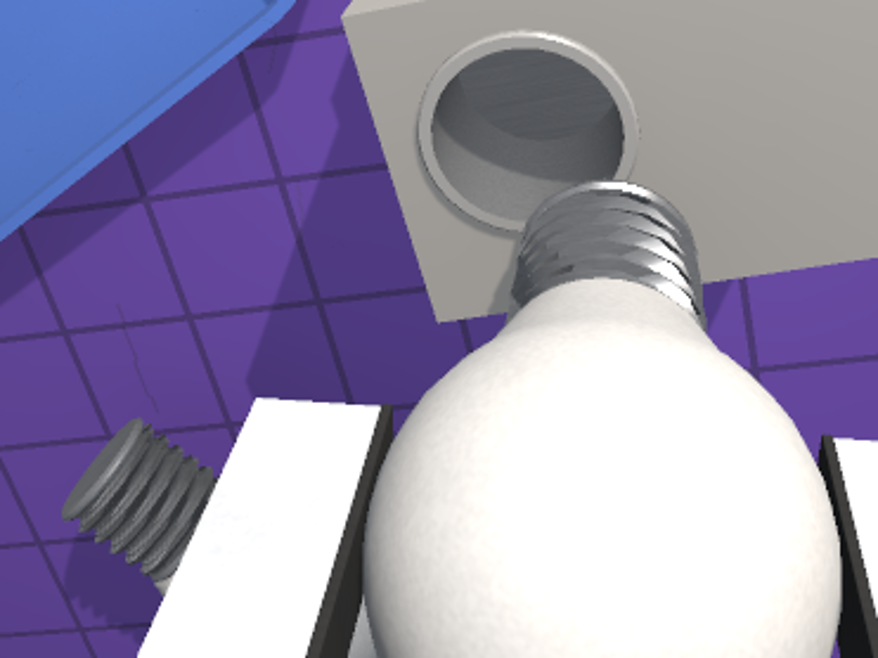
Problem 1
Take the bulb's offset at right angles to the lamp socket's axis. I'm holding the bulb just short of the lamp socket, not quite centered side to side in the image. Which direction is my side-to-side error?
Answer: Rightward.
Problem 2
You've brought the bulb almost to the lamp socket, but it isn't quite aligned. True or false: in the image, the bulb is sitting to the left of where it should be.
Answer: False
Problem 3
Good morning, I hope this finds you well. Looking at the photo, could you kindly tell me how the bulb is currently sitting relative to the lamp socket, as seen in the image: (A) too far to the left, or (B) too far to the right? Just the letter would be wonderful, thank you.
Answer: B
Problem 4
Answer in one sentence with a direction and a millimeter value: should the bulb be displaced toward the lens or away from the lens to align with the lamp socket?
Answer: It should be displaced 17.1 mm toward the lens.
